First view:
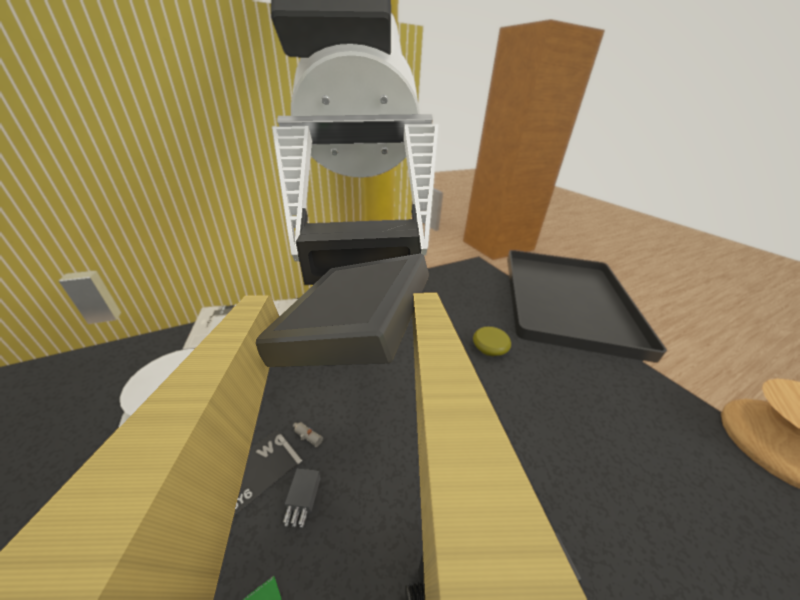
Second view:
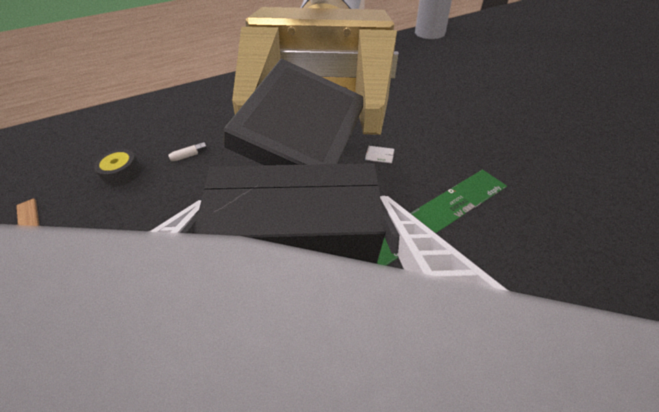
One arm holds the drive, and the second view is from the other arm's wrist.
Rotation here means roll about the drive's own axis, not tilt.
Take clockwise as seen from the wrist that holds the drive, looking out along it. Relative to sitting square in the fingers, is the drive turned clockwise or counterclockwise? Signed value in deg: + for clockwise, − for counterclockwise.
-16
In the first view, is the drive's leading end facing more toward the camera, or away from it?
away
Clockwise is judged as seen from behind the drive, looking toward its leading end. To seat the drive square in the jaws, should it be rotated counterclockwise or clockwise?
clockwise
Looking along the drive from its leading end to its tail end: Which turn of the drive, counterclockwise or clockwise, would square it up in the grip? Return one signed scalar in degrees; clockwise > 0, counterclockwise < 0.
-16
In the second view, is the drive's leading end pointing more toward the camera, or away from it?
toward
